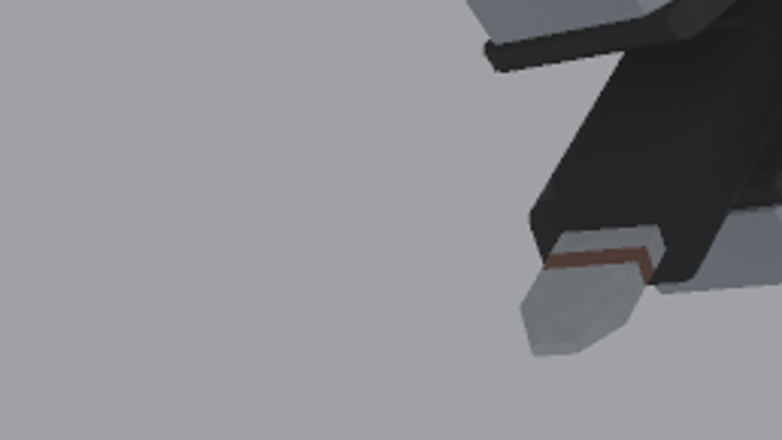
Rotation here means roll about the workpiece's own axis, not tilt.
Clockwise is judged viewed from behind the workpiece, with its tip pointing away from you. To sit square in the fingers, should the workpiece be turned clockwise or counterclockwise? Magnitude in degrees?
19° clockwise
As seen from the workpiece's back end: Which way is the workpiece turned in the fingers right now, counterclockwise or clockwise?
counterclockwise
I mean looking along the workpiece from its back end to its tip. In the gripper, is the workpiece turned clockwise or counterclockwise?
counterclockwise
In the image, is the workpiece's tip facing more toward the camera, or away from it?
toward
